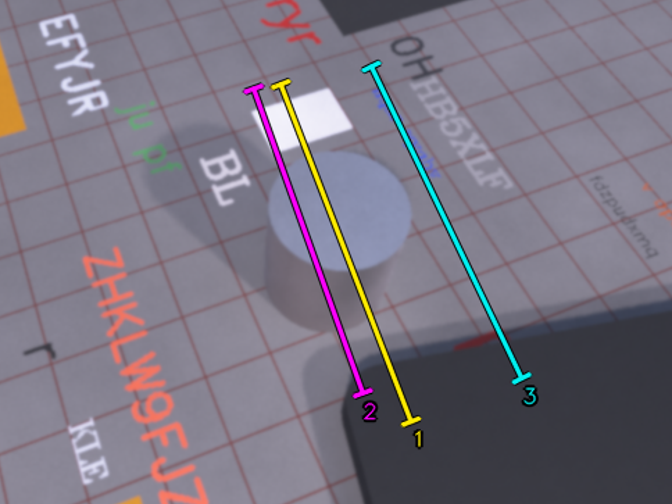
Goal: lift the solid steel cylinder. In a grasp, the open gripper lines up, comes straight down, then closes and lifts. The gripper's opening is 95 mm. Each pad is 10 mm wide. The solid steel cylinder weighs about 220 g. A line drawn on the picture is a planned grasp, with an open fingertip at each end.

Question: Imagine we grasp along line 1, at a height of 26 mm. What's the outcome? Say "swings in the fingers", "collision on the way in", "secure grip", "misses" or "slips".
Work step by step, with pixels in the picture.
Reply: Open fingertips: (280, 84) and (411, 421)
Way in: clear.
The fingers overlap it by 8 mm from their tips.
Width at the pads: 31 mm
Once gripped, the pads press on it head-on.
Weight: about 220 g
Center of mass: (331, 244), 0 mm horizontally from the middle of where it's gripped
The pads can hold that.
Answer: secure grip
